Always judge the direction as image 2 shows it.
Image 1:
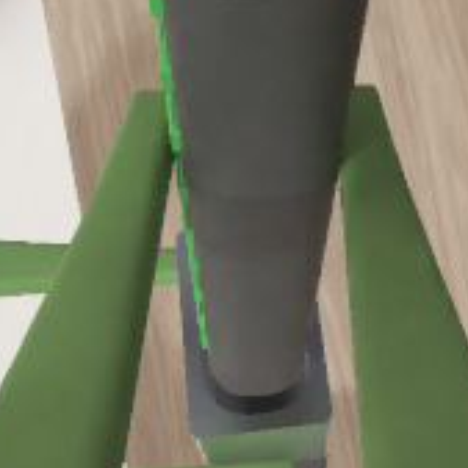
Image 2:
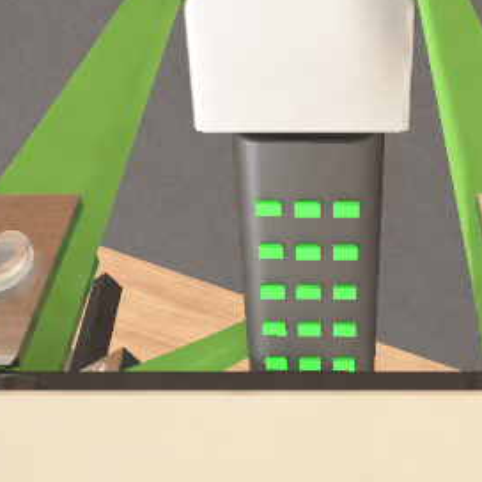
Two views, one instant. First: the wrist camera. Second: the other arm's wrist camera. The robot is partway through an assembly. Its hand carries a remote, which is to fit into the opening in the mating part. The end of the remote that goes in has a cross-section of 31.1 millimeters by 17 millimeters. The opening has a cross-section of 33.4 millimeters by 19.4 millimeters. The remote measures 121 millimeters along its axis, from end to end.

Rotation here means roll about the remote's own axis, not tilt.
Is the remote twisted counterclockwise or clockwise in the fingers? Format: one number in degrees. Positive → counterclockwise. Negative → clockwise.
-6
